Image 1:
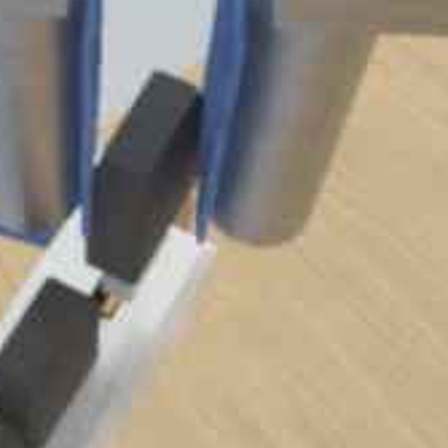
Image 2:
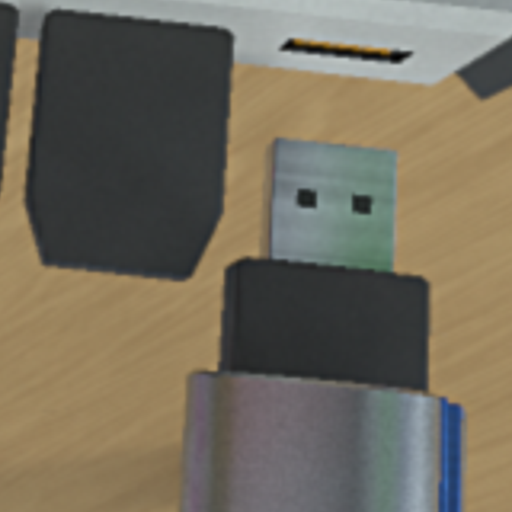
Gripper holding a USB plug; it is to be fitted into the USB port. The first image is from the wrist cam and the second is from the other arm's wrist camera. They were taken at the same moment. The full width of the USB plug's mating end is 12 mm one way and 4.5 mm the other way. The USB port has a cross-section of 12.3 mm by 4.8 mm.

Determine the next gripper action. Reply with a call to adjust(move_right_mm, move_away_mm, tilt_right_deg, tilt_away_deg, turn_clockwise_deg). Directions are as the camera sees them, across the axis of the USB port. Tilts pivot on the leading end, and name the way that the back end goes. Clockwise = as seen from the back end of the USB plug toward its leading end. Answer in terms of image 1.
adjust(-2.8, 1.4, 0, 0, 1)

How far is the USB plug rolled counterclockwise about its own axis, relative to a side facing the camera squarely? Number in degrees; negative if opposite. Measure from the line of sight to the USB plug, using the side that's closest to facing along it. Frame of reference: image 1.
-22

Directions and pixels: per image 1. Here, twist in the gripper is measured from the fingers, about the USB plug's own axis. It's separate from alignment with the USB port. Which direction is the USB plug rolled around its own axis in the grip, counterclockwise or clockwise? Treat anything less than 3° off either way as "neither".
Clockwise

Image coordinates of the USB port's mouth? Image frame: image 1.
(115, 282)

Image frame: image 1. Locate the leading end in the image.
(136, 264)

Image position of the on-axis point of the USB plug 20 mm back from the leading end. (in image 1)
(143, 192)

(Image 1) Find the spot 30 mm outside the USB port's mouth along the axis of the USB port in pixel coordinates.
(122, 176)

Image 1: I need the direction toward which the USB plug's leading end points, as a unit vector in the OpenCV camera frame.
[0.03, 0.45, 0.89]

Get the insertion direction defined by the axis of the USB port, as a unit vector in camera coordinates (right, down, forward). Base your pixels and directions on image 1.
[0.03, 0.45, 0.89]

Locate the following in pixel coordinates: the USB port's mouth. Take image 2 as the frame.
(345, 51)

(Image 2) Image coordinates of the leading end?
(330, 147)

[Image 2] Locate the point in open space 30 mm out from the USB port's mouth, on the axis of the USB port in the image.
(332, 363)

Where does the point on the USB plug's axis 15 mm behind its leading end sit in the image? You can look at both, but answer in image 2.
(323, 301)

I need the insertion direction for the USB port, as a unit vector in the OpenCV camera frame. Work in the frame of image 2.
[0.11, -0.96, 0.24]

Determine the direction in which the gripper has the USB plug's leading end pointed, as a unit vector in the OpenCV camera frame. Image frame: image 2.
[0.11, -0.96, 0.24]

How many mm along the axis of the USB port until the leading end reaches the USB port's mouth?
9.0 mm

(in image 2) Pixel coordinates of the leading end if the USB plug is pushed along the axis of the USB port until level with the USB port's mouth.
(334, 58)

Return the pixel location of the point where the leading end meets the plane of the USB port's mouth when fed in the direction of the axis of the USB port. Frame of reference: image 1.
(133, 292)

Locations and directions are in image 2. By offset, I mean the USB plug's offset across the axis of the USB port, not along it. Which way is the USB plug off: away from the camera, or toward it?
away
